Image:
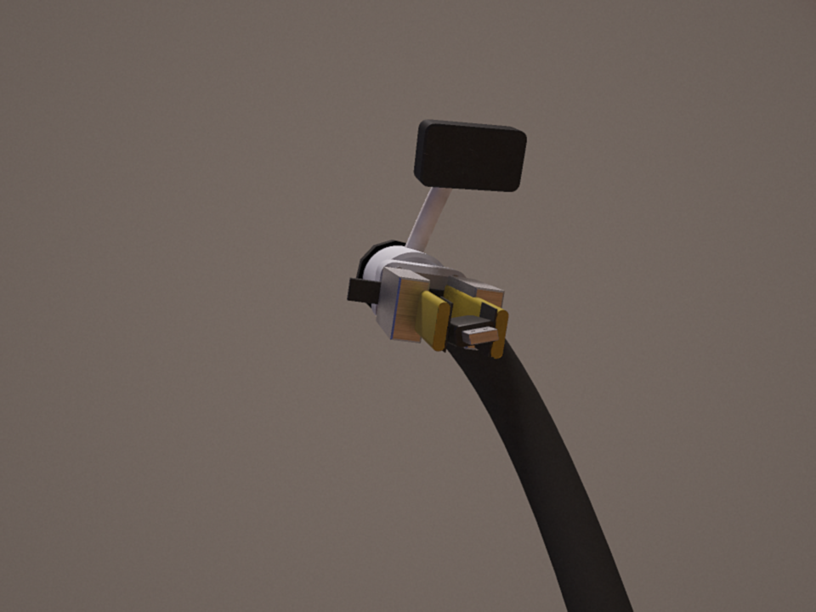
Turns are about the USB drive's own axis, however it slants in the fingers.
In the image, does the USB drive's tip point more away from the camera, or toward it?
Toward
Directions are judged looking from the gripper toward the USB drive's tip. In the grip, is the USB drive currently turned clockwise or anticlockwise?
Clockwise
